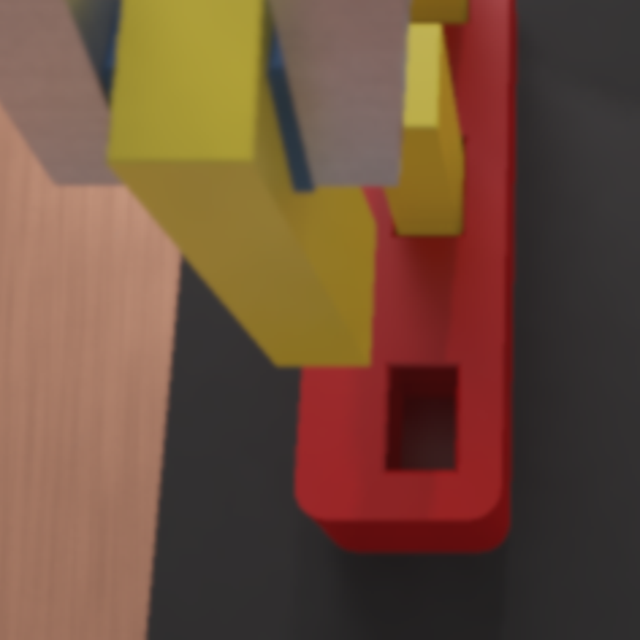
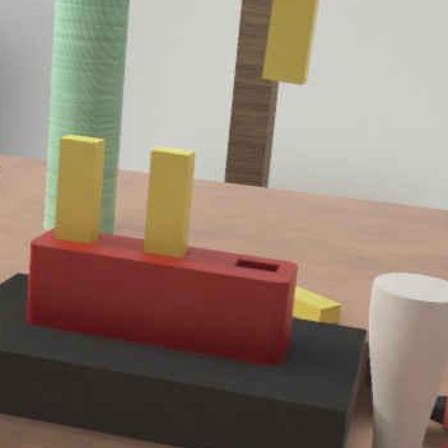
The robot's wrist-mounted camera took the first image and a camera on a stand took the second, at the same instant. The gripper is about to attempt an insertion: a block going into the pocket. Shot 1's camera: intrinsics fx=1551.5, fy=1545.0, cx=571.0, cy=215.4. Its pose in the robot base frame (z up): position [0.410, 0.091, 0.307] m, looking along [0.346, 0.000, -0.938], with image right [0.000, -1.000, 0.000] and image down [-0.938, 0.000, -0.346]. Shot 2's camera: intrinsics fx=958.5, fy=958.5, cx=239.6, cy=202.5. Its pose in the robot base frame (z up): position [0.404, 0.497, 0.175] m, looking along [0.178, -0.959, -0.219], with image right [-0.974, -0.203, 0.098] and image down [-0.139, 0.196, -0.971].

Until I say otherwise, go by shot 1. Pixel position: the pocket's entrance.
(421, 417)

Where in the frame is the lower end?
(327, 295)

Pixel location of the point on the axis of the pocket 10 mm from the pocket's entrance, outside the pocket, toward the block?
(415, 402)

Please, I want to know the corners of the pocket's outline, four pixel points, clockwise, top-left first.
(389, 364), (457, 364), (455, 470), (384, 470)

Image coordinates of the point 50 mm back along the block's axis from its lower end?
(235, 137)

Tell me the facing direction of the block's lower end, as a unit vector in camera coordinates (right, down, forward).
[0.00, 0.31, 0.95]

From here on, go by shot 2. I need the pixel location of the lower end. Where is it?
(284, 81)

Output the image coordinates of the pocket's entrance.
(256, 265)

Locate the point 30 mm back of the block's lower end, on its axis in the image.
(295, 4)

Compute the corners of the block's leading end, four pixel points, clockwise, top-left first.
(261, 78), (266, 76), (306, 83), (302, 85)

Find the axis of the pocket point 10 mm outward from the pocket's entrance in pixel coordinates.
(259, 242)

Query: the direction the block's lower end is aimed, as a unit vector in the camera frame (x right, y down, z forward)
[-0.14, 0.96, 0.23]

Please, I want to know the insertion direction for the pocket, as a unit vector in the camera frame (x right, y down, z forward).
[-0.10, 0.97, 0.22]

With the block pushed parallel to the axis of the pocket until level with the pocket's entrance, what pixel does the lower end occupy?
(264, 268)

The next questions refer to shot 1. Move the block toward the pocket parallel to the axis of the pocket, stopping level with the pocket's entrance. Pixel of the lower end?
(399, 440)

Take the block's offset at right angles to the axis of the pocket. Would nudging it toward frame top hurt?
No

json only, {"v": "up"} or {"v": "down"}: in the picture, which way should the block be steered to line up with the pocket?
{"v": "up"}

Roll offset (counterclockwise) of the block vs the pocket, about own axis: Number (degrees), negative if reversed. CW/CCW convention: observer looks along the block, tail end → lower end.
0

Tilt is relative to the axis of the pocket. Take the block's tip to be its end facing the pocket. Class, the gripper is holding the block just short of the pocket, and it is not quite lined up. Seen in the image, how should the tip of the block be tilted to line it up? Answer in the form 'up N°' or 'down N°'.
down 2°

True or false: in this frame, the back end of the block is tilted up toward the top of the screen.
False
